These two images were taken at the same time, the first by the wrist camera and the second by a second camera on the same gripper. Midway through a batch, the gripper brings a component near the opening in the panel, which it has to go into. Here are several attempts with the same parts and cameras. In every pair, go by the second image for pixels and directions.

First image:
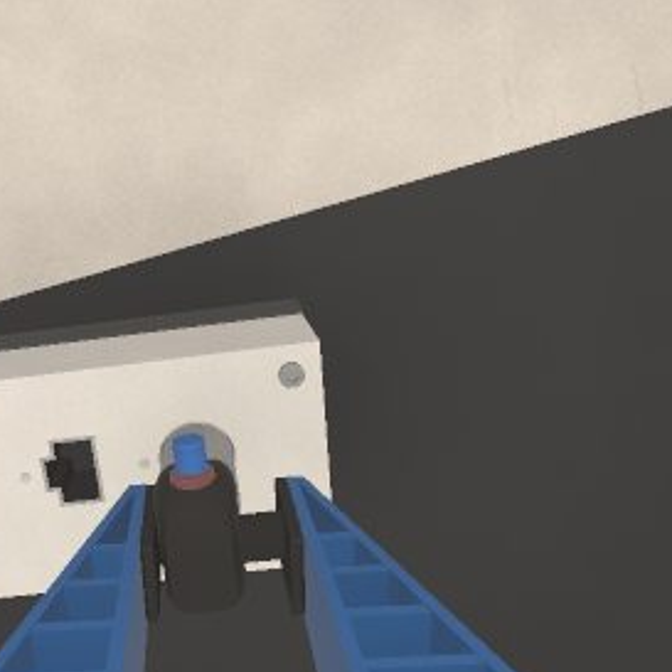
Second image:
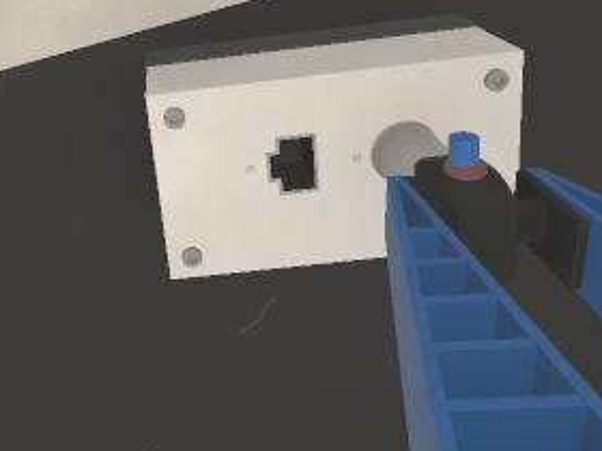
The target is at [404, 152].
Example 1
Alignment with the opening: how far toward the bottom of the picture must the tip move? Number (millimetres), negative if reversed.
0.3
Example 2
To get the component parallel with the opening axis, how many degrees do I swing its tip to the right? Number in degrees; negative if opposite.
0
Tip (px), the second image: [404, 151]

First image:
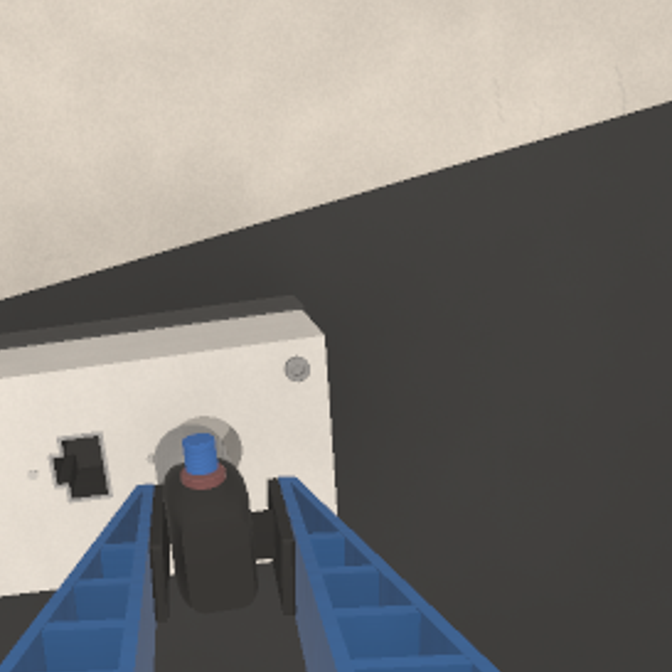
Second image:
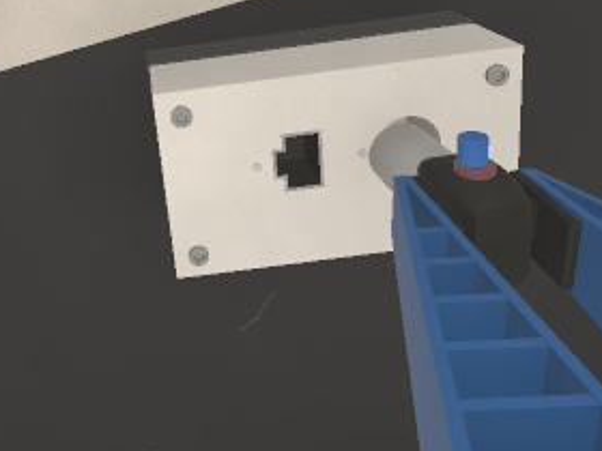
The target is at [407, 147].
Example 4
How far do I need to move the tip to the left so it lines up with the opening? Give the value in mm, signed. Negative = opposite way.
-2.8
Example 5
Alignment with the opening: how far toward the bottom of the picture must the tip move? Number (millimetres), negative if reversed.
-0.1
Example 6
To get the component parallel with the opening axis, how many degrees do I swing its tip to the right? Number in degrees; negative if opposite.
3
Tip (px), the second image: [398, 151]

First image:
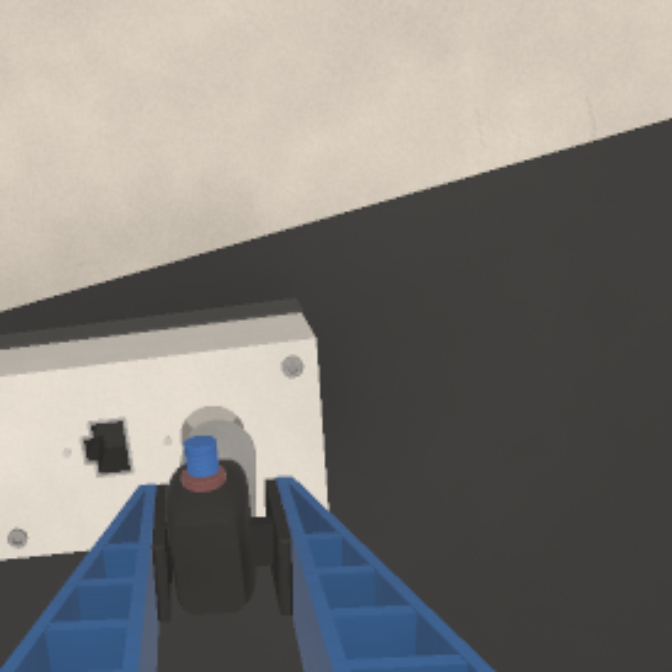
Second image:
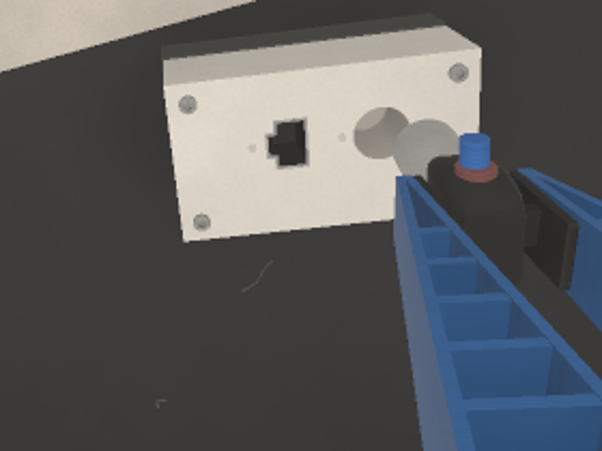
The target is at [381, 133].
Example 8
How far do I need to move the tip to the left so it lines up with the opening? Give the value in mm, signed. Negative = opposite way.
0.1
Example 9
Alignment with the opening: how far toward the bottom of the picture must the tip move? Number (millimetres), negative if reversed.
8.2
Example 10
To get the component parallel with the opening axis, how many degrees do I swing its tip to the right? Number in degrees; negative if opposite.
-5
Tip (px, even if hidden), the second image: [424, 147]
